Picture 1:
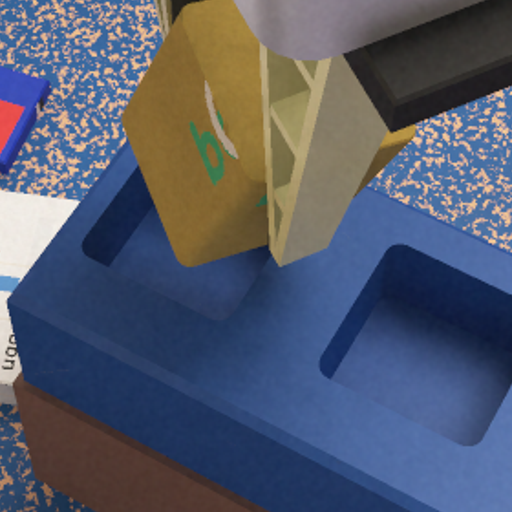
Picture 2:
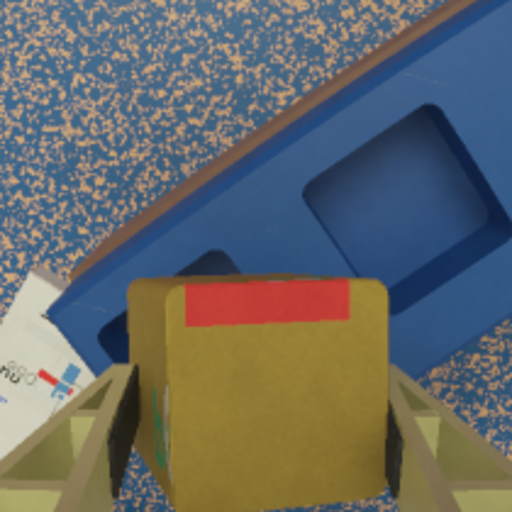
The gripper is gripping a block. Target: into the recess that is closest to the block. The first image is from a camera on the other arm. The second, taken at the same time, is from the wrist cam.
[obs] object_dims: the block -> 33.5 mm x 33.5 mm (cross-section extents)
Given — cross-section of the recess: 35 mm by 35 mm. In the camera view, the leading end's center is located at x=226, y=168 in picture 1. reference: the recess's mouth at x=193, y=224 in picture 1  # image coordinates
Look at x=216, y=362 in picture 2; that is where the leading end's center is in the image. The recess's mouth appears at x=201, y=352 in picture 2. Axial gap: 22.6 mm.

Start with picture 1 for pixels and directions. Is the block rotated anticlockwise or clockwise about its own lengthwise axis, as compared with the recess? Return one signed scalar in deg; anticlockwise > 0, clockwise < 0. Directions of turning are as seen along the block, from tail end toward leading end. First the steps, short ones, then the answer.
Across its leading end, its midline runs from x=194, y=92 to x=259, y=247
Matched to the recess, that would run from x=155, y=118 to x=297, y=219
So it's rolled about 36° clockwise
Final answer: -36

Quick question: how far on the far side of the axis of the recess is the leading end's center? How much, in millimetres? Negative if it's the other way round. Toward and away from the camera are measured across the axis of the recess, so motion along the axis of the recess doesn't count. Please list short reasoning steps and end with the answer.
Picture 1: leading end at x=226, y=168, recess at x=193, y=224
Picture 2: leading end at x=216, y=362, recess at x=201, y=352
Let g be the gap along the axis, d the offset away from picture 1's camera, and s the offset to the right in picture 1
s ≈ 6.7 mm
In picture 1 it looks 10.5 mm out along the axis: 0.54 g + 0.84 d - 0.02 s = 10.5
In picture 2 it looks 3.2 mm across the axis (right is positive): -0.98 d + 0.19 s = 3.2
Solving: g = 22.8 mm, d = -2.0 mm
Final answer: -2.0

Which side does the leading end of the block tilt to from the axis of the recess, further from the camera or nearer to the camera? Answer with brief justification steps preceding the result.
Leading end at x=226, y=168
20 mm back along its center line: x=259, y=125
If it were straight, that would be at x=227, y=106
The difference has a component of 16.1 px nearer to the camera
At about 4.44 px/mm, that's 16.1 / 4.44 = 3.6 mm
Its tail end leans asin(3.6 / 20) = 10° that way, so its leading end points further from the camera
Final answer: further

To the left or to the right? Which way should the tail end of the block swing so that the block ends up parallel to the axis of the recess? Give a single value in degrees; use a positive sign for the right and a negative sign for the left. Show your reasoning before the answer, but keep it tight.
Leading end at x=226, y=168
20 mm back along its center line: x=259, y=125
If it were straight, that would be at x=227, y=106
The difference has a component of 32.0 px to the right
At about 5.5 px/mm, that's 32.0 / 5.5 = 5.8 mm
Its tail end leans asin(5.8 / 20) = 17° that way, so its leading end points to the left
Final answer: -17

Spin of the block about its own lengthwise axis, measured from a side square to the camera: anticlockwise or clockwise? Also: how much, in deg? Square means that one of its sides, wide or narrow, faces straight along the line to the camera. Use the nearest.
33 degrees clockwise

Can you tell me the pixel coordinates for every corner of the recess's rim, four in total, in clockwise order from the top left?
x=164, y=129, x=308, y=198, x=224, y=326, x=75, y=250

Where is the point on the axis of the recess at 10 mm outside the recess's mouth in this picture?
x=192, y=197

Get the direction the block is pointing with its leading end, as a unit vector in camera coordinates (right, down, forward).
[-0.31, 0.34, 0.89]

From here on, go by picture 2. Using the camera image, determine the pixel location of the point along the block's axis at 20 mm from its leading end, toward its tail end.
x=243, y=377

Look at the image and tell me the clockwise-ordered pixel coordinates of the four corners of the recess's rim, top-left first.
x=91, y=334, x=219, y=243, x=312, y=371, x=185, y=453

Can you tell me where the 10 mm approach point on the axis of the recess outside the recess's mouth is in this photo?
x=198, y=367

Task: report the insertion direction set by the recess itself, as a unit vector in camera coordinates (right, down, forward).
[0.02, -0.32, 0.95]

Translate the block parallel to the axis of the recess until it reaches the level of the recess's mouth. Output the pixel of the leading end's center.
x=221, y=329

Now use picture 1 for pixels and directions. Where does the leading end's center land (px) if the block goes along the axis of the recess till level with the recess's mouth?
x=226, y=231

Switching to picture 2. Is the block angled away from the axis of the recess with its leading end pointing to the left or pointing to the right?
left

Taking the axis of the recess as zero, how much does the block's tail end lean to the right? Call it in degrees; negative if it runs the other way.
+14

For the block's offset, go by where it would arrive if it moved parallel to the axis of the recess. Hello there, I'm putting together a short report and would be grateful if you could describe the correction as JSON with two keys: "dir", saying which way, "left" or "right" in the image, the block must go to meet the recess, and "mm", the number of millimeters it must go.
{"dir": "left", "mm": 3.3}

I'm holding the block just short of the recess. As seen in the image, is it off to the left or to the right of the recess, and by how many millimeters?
To the right, 3.3 mm
